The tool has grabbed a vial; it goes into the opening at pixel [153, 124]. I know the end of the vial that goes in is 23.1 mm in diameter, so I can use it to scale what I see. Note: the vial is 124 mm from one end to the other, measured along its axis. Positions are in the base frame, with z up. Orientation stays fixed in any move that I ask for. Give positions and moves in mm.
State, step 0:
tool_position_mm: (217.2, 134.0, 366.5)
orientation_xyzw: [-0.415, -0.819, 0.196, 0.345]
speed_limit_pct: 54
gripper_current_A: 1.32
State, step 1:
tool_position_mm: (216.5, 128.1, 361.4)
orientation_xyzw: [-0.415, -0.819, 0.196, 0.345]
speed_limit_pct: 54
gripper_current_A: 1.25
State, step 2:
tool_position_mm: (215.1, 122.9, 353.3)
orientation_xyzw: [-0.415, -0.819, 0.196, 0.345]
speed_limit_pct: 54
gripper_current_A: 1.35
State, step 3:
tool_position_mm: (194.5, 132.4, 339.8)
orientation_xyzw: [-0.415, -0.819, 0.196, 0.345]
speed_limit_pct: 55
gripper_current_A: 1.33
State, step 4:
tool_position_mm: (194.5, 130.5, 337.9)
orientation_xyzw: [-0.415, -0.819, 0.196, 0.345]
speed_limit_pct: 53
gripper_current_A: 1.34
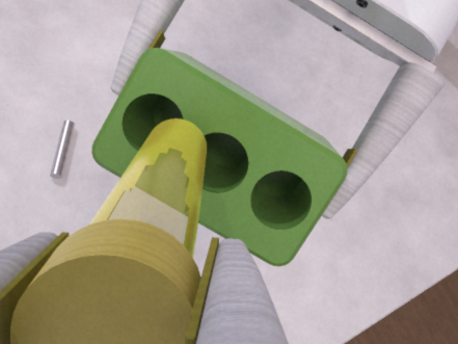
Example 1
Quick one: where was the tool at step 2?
(215.1, 122.9, 353.3)
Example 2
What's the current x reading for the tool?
194.5
